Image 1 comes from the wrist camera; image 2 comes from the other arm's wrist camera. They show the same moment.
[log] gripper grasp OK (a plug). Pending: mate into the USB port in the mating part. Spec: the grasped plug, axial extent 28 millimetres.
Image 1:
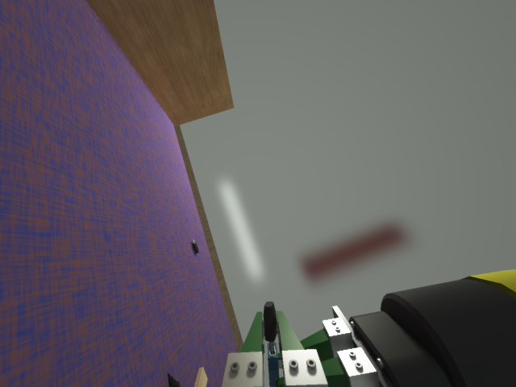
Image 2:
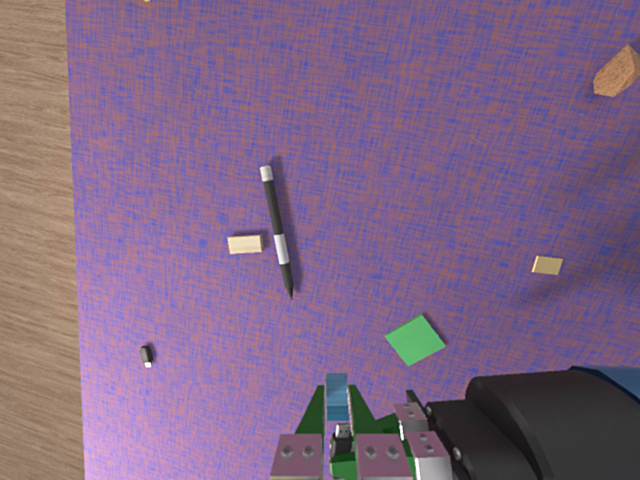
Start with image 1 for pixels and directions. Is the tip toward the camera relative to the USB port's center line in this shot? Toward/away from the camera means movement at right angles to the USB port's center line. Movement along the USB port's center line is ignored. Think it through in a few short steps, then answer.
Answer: Image 1: tip at (272, 347), USB port at (272, 349)
Image 2: tip at (343, 424), USB port at (337, 417)
Let g be the gap along the axis, d the offset away from image 1's camera, and s the offset to the right in image 1
s ≈ -0.1 mm
In image 1 it looks 1.1 mm out along the axis: 0.77 g + 0.63 d = 1.1
In image 2 it looks 3.3 mm across the axis (right is positive): -1.0 d = 3.3
Solving: g = 4.1 mm, d = -3.3 mm
Answer: Yes
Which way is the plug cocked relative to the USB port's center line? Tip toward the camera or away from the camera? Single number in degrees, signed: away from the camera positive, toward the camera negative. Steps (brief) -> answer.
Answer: If it were straight, the plug would be seen about 51° from end-on
It's seen about 60° from end-on
Its back end leans 60 - 51 = 9° away from the camera, so its tip points toward the camera
Answer: -9
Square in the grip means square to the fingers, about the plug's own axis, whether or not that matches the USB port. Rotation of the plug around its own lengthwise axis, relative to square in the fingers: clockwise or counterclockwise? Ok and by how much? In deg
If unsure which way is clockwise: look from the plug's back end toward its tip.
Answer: Clockwise, 15 degrees
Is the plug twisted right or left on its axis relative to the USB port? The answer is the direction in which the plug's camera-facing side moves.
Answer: Left
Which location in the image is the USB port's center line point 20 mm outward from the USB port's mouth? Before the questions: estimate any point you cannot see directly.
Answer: (270, 321)
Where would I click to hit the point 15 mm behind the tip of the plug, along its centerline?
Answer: (270, 324)
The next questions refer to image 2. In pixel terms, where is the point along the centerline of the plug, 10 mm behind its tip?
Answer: (341, 441)
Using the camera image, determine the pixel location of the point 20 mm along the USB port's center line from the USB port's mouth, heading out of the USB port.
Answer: (339, 452)
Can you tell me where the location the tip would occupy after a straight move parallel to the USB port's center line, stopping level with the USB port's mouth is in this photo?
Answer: (343, 416)
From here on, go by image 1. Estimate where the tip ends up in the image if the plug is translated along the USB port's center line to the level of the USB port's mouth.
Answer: (272, 353)
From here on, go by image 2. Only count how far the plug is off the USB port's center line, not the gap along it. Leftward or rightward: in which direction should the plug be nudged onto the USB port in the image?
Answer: Leftward
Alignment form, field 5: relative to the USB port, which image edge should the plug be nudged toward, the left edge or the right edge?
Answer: Left edge
